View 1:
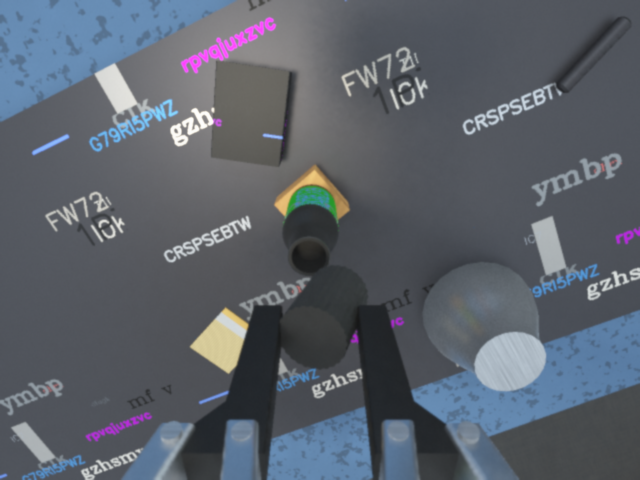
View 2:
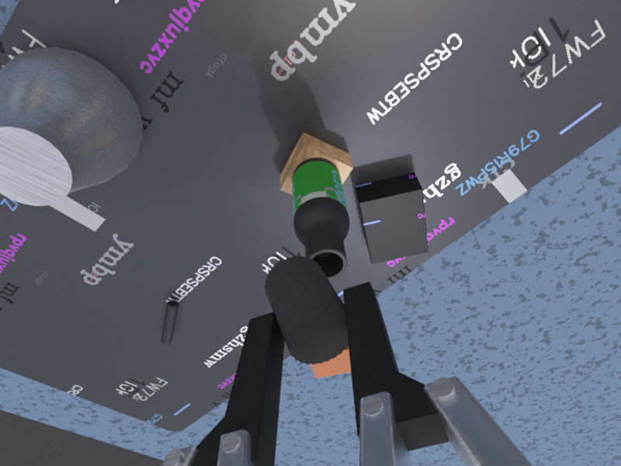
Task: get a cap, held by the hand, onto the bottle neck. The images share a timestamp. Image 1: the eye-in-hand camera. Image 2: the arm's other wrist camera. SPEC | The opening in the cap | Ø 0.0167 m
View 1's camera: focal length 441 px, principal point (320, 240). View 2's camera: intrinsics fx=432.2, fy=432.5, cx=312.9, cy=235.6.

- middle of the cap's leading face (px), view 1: (338, 292)
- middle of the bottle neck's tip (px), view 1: (309, 257)
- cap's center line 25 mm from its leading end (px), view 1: (316, 330)
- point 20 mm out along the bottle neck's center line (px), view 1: (307, 280)
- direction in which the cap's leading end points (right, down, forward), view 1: [0.30, -0.34, 0.89]
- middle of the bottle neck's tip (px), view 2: (326, 265)
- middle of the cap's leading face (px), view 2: (293, 281)
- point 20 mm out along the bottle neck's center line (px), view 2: (331, 303)
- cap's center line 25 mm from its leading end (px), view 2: (317, 327)
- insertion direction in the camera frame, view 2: [-0.06, -0.61, 0.79]
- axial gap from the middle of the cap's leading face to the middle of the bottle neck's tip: 12.5 mm
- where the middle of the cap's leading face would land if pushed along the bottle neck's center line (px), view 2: (293, 258)
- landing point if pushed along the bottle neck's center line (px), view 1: (336, 277)
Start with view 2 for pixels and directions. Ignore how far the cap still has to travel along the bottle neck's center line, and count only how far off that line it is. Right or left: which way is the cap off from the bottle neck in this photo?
It's off to the left.
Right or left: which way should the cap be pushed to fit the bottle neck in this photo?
It should be pushed to the right.
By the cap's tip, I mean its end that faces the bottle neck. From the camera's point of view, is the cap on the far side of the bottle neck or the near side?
The near side
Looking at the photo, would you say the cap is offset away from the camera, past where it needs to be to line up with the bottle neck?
No
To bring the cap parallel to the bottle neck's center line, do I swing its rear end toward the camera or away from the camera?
away
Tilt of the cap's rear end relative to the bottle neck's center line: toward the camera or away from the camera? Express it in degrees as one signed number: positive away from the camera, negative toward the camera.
-6
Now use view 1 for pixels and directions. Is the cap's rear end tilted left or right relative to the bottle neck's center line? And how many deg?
left, 17°
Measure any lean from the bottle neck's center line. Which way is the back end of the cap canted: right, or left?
It's canted left.
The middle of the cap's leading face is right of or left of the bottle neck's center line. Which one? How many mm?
right, 10.3 mm
